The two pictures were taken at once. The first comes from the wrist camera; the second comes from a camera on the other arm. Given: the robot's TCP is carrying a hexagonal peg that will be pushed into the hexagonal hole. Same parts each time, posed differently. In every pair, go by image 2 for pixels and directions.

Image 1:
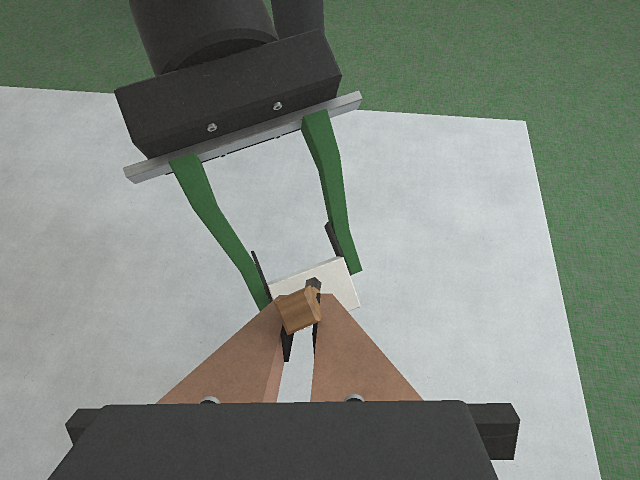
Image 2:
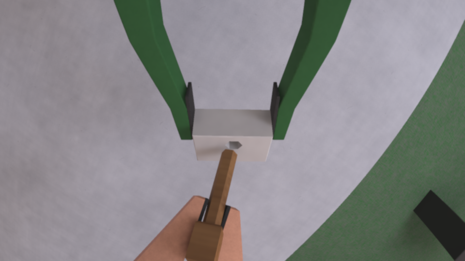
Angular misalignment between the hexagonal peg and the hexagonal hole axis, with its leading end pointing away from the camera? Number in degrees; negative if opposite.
+7
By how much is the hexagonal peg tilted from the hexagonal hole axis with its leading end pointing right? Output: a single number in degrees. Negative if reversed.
+11
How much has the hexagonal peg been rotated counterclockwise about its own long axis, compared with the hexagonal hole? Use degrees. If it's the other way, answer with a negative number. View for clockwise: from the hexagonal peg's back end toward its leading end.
+4
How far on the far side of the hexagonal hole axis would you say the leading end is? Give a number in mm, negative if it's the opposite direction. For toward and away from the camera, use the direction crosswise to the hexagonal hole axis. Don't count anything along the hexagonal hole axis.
+3
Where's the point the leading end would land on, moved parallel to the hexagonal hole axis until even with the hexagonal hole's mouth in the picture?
(229, 148)

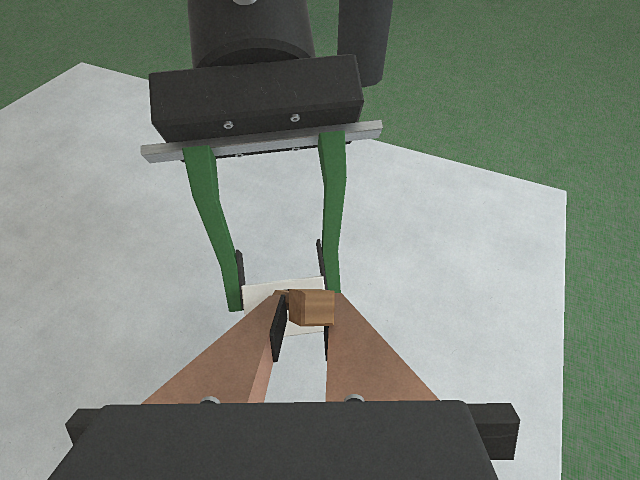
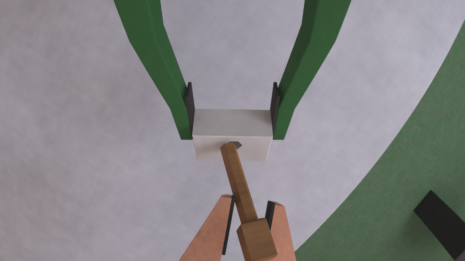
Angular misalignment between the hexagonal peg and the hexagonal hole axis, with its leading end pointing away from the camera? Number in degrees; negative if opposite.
-1
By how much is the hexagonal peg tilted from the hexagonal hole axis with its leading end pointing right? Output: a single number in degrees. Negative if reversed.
-15
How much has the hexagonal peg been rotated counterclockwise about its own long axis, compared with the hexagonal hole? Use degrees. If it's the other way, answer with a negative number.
-8
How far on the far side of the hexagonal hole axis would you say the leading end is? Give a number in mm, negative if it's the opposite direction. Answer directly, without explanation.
-1
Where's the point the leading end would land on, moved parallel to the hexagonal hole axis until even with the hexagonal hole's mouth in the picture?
(227, 144)

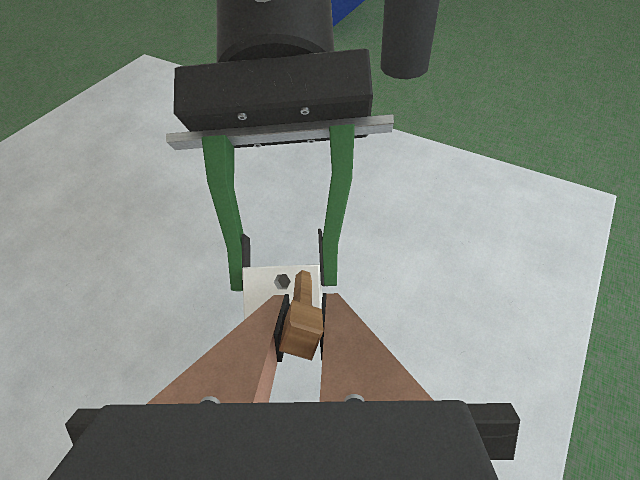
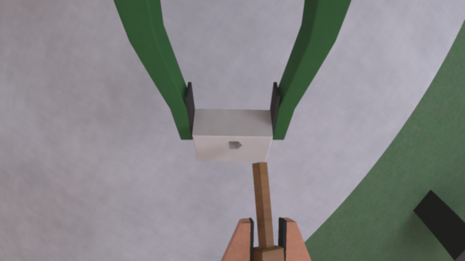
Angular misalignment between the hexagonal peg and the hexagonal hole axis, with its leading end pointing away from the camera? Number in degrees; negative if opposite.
-18
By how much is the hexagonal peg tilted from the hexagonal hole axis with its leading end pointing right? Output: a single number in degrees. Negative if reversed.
-3
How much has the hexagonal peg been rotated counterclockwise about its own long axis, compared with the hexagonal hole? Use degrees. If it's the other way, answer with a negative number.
-22
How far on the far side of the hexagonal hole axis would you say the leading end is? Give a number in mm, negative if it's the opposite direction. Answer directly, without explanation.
-1
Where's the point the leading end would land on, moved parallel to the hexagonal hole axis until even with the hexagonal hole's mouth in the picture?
(258, 143)
